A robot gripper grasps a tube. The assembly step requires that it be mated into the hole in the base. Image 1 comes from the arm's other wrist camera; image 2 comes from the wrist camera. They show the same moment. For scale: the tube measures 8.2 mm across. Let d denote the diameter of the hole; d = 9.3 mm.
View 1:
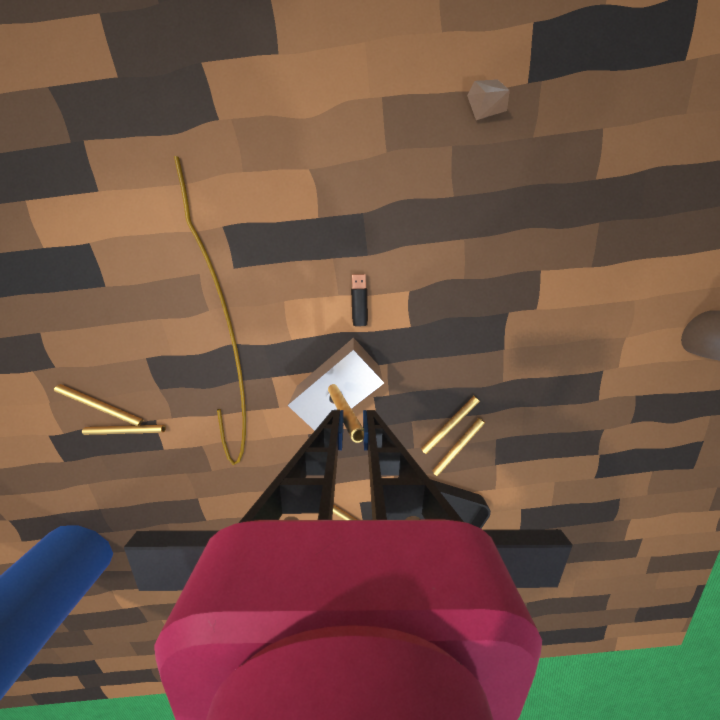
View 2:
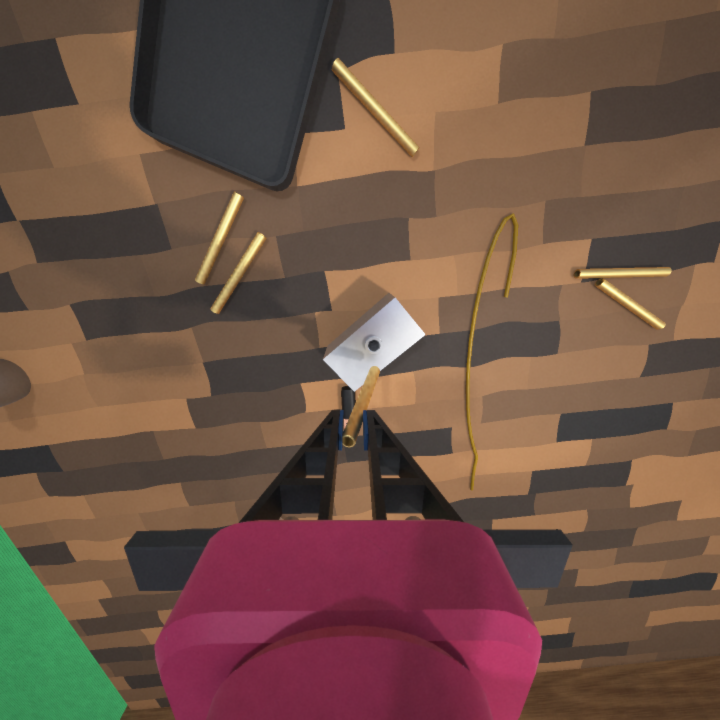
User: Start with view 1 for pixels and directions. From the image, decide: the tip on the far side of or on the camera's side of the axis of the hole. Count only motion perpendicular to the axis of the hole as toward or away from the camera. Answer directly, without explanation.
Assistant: Camera's side
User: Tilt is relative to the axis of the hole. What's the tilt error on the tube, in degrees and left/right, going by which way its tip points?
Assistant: 12° left
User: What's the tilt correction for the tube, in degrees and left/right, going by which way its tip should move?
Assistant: 12° right
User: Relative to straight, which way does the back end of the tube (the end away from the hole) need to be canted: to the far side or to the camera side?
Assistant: Far side
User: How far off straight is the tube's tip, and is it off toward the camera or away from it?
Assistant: 9°, away from the camera
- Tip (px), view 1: (333, 388)
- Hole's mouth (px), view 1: (334, 398)
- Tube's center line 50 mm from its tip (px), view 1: (346, 412)
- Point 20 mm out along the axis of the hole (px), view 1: (333, 409)
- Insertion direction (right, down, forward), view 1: [-0.02, -0.32, 0.95]
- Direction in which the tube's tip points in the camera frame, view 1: [-0.25, -0.20, 0.95]
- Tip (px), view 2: (374, 370)
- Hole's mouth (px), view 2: (373, 345)
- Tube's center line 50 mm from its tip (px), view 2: (360, 407)
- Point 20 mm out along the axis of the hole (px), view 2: (375, 353)
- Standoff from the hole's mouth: 14.8 mm
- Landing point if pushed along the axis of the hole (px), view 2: (373, 364)
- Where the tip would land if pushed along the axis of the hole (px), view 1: (334, 381)
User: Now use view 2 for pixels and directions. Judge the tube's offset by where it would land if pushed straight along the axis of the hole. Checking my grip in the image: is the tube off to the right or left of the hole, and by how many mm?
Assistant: Left, 3.3 mm
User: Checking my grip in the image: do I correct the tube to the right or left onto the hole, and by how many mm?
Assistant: Right, 3.3 mm
